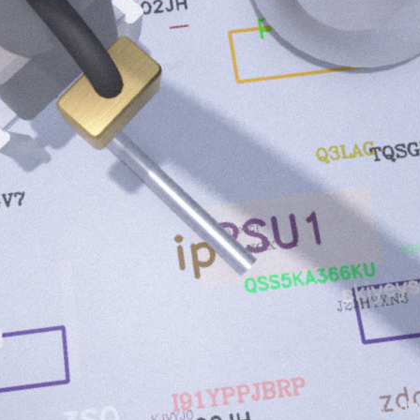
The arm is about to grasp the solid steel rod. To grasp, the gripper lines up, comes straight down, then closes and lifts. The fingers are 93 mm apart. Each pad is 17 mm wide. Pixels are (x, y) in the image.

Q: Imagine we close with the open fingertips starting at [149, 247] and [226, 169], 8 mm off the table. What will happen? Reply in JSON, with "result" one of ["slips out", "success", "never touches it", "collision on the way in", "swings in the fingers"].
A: {"result": "success"}
